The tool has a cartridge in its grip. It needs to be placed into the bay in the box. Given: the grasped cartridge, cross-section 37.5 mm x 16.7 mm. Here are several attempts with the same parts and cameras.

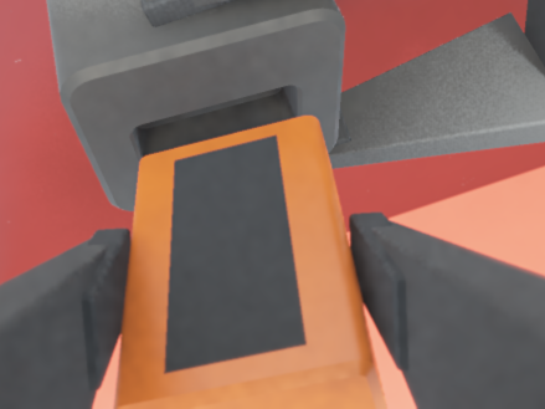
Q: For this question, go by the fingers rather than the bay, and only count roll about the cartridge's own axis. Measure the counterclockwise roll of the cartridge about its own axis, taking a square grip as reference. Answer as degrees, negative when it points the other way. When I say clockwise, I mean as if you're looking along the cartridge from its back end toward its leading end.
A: 14

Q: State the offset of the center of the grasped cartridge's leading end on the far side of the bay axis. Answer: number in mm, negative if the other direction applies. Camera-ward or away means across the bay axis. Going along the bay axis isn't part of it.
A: -8

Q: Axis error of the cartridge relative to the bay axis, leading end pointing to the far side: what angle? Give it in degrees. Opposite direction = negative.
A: 17

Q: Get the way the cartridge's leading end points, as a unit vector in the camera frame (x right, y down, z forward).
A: [-0.04, -0.61, 0.79]

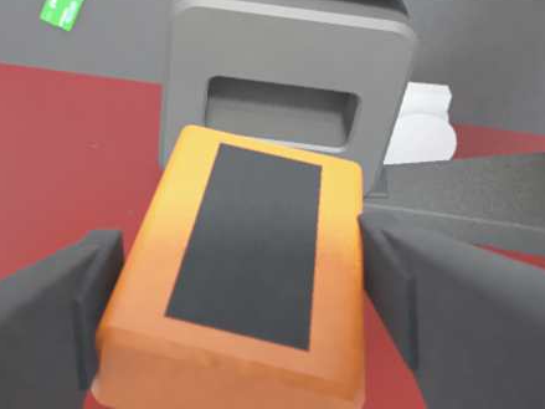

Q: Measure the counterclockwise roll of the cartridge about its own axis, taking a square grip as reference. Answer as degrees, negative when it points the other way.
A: -13

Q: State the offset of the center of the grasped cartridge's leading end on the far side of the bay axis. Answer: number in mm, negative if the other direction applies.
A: -7

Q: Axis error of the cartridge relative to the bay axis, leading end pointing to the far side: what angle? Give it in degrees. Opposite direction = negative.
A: 4

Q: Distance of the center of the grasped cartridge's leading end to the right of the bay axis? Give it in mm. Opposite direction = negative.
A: -3

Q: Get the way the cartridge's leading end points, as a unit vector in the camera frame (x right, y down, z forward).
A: [0.15, -0.50, 0.85]

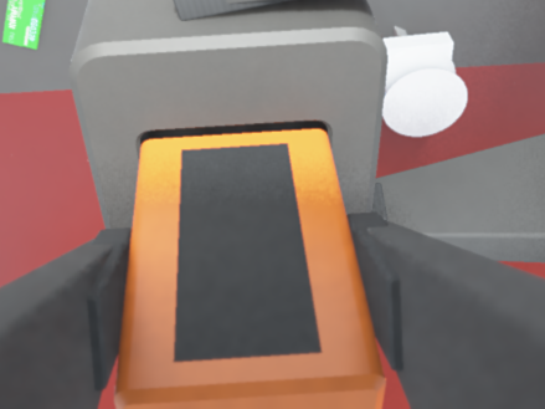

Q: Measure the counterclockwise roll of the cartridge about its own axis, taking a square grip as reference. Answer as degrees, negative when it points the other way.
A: 0

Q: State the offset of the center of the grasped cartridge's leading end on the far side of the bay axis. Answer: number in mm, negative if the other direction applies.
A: 0

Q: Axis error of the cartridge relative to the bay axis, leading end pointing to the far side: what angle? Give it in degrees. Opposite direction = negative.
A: 0

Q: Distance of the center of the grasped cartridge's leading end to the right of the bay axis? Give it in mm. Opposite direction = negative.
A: 0

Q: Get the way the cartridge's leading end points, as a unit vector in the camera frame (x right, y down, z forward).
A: [-0.04, -0.61, 0.79]

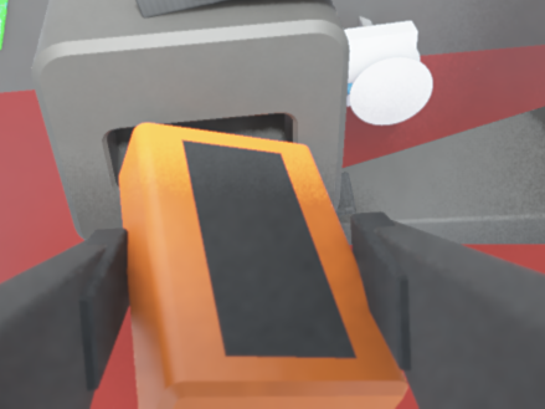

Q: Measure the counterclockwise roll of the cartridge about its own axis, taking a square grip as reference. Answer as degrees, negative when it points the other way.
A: -22

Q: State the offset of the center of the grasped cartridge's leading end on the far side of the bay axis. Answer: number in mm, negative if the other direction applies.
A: 0

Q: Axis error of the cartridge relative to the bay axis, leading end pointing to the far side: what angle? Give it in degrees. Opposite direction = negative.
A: -1

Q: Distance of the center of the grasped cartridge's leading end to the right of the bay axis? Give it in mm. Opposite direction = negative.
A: 2

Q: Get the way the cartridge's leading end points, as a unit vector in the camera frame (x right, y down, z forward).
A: [-0.19, -0.62, 0.76]

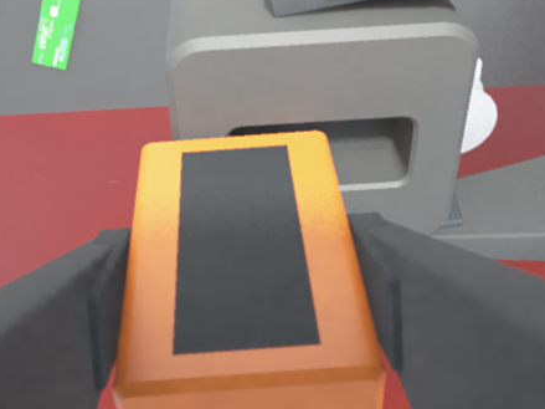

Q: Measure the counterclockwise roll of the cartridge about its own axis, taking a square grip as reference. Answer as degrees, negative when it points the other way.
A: 1

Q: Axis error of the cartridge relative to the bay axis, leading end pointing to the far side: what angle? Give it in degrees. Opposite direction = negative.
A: 0

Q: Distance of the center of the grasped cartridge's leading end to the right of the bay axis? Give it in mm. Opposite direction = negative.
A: -18

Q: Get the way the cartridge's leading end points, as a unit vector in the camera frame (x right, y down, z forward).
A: [-0.04, -0.57, 0.82]

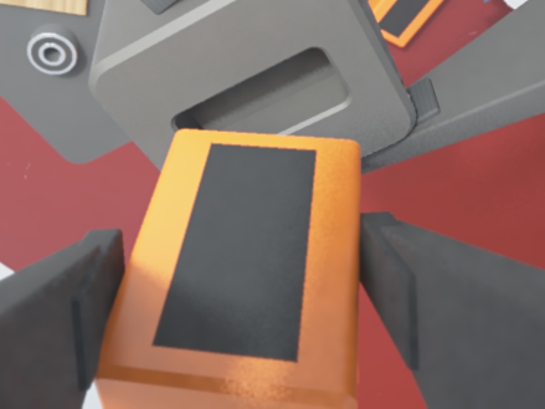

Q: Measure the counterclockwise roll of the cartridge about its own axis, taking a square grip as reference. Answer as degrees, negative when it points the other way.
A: 0

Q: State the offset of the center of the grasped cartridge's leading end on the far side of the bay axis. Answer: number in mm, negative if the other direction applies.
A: 0

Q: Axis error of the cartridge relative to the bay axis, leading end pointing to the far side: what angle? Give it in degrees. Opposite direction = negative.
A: 2

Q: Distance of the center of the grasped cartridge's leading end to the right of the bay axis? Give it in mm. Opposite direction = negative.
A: 0

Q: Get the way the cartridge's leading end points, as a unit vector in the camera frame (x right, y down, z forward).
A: [0.16, -0.60, 0.79]

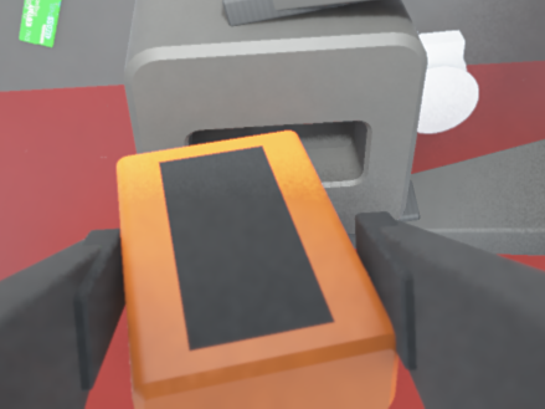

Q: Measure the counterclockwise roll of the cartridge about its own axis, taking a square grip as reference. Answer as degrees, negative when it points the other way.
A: 0

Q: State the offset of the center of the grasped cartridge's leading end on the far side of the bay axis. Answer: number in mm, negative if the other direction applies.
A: -2

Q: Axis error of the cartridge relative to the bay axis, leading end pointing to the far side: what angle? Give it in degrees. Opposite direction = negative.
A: 6

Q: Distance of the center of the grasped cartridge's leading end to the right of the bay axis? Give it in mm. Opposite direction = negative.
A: -15

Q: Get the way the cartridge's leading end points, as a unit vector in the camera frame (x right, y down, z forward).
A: [-0.19, -0.50, 0.84]

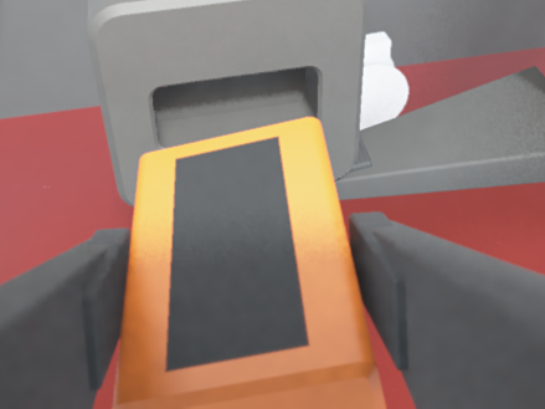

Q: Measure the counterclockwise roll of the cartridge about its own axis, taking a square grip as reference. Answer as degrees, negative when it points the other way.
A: 12

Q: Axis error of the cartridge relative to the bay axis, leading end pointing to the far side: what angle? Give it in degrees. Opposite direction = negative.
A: -1

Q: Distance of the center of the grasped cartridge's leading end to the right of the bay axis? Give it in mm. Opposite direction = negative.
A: -4

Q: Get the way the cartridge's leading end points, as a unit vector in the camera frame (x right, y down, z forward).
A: [-0.04, -0.61, 0.79]
